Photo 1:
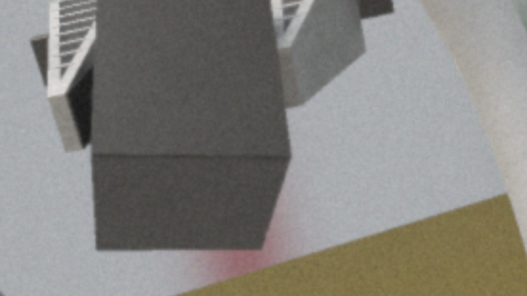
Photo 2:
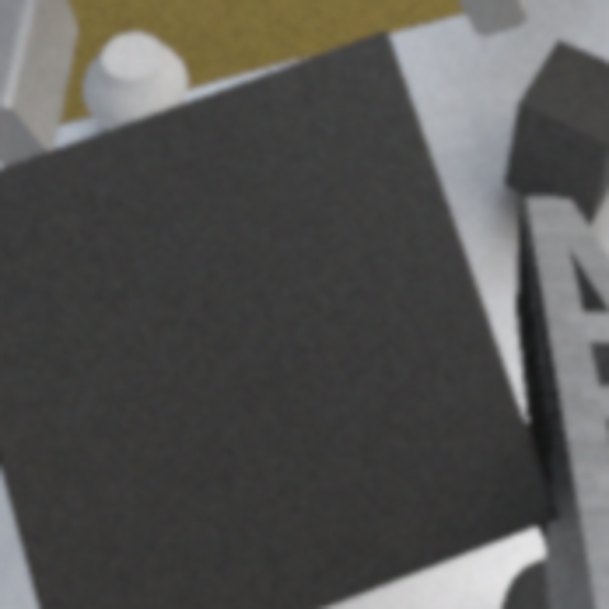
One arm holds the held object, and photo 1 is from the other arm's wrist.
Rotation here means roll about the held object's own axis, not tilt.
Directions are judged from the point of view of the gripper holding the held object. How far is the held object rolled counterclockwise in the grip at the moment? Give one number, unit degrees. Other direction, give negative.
19.6
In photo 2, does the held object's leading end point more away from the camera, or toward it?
Away
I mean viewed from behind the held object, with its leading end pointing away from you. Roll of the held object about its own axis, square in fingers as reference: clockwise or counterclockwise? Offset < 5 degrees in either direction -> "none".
Counterclockwise
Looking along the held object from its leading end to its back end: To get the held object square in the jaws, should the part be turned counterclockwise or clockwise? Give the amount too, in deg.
Counterclockwise, 19.6 degrees
